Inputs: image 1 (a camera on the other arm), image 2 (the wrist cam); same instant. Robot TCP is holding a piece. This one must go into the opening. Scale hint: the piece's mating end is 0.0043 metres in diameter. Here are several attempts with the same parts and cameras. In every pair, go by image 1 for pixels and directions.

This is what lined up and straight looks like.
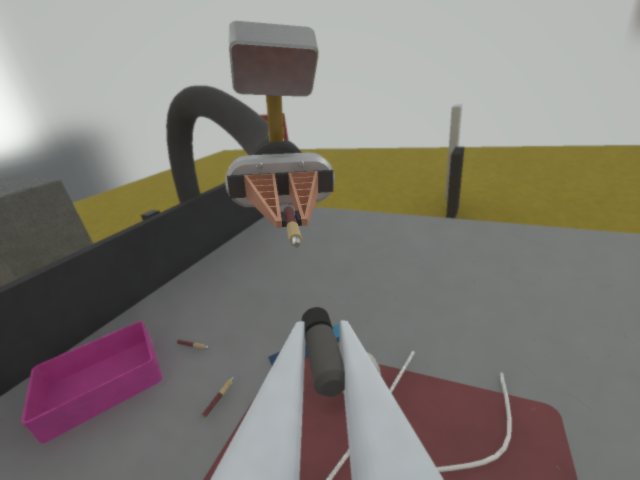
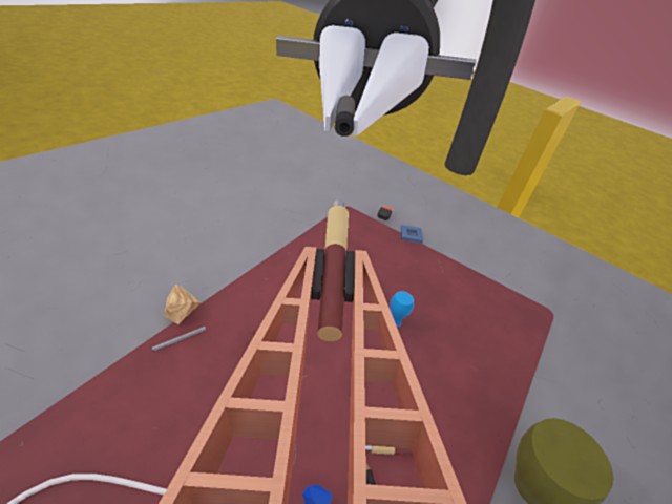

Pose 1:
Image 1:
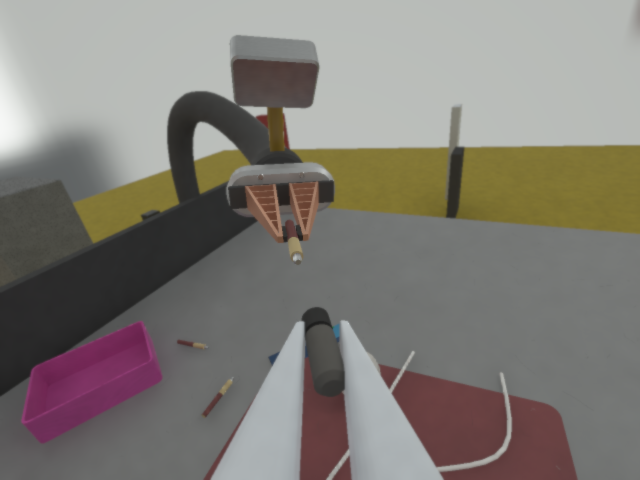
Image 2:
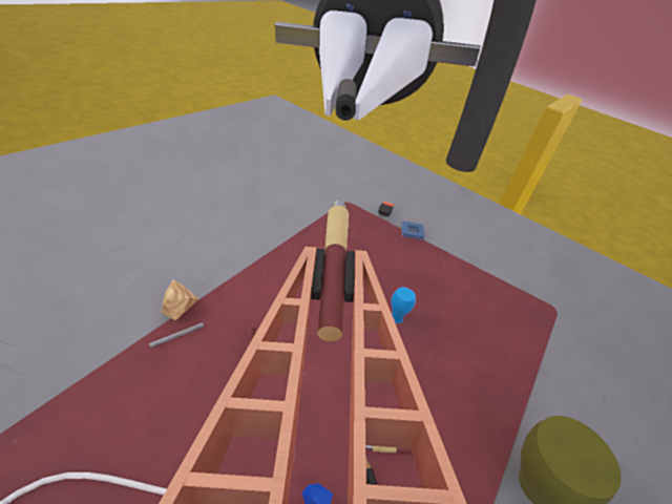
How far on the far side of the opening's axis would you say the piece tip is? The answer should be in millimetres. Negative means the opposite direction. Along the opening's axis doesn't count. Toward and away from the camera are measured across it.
+8.3
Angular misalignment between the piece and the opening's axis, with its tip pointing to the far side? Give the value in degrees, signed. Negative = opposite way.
0
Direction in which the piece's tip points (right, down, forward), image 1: [0.17, 0.39, -0.90]

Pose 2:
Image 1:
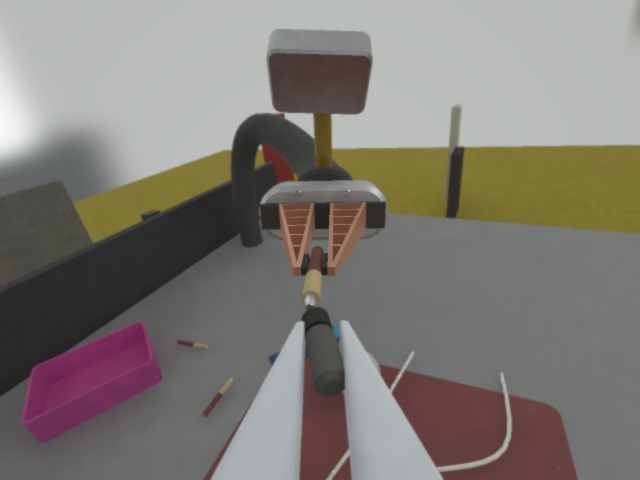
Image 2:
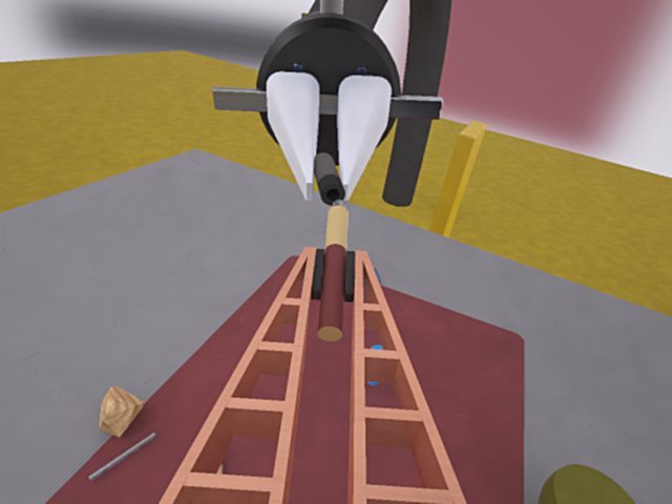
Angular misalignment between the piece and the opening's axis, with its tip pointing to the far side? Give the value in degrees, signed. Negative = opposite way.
-7
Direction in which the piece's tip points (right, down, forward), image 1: [-0.04, 0.32, -0.95]

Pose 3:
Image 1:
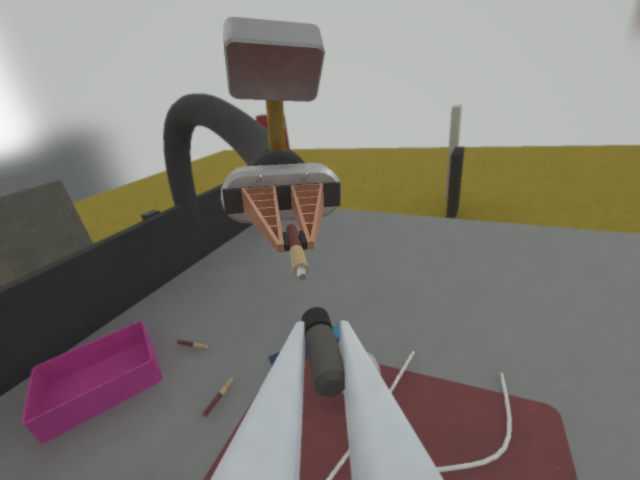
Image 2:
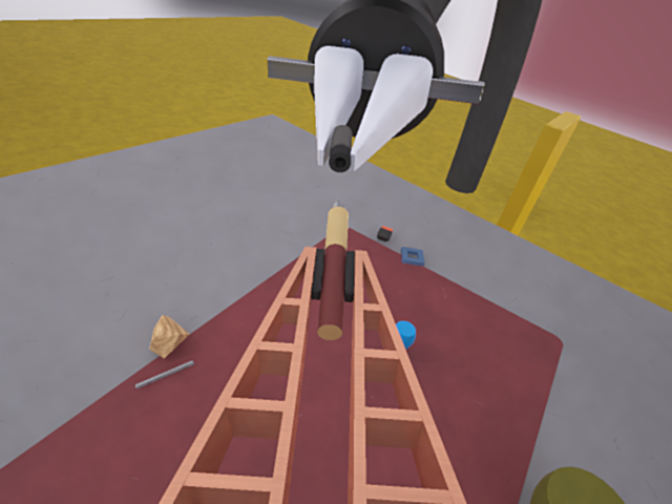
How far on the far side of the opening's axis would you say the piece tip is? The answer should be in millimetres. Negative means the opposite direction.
+0.6
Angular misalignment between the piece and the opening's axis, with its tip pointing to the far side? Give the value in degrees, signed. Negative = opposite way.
0
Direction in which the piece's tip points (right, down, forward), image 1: [0.17, 0.39, -0.91]

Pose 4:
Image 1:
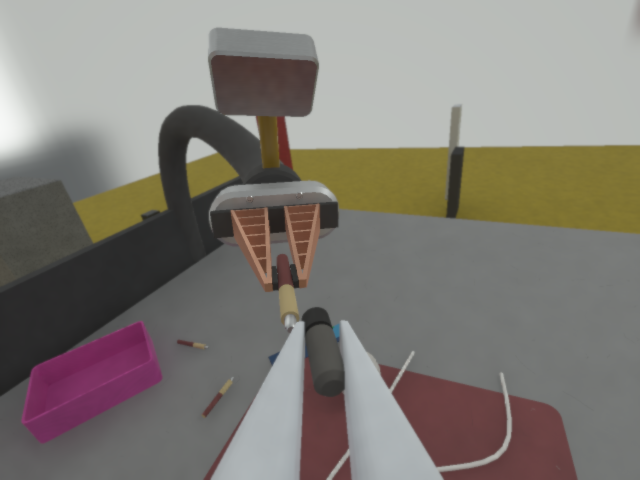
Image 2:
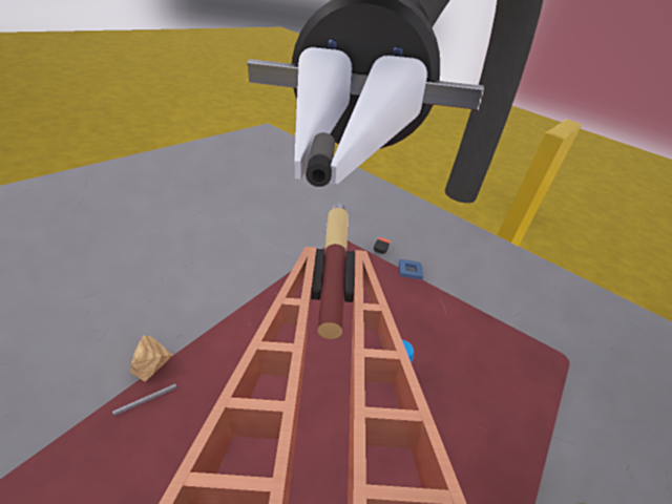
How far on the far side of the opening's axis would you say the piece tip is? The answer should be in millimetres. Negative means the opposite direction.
+7.2
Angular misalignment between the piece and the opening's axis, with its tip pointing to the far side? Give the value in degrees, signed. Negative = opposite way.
0
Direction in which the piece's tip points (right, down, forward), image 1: [0.17, 0.39, -0.90]

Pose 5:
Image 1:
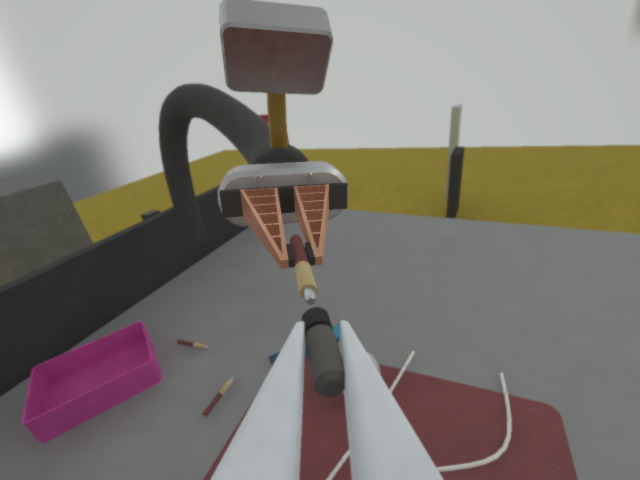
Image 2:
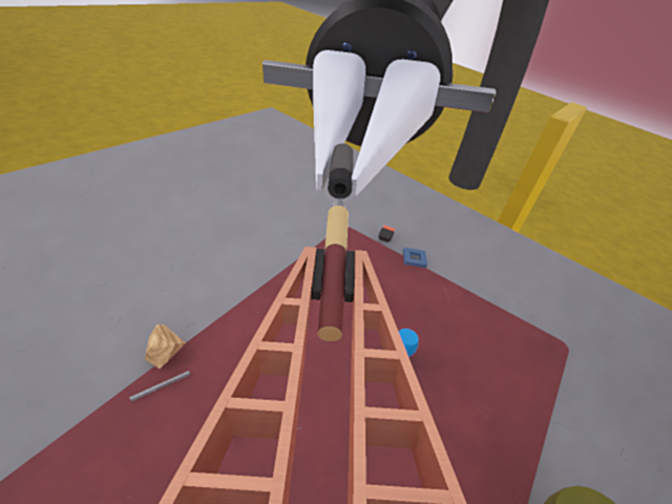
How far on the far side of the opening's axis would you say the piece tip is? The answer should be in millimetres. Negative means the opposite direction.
-0.2
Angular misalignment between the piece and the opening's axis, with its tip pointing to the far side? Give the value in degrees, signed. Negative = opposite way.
0
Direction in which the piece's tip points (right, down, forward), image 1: [0.17, 0.39, -0.90]
